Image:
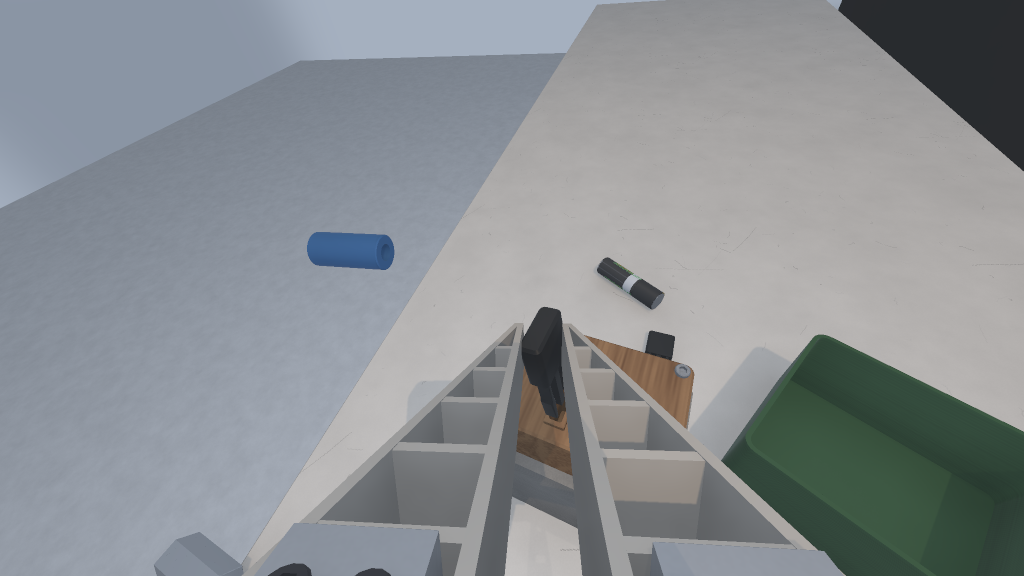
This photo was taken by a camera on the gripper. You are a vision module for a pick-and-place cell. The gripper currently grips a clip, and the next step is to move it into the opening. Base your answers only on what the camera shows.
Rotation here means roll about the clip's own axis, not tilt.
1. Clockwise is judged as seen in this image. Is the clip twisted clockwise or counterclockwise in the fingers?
clockwise
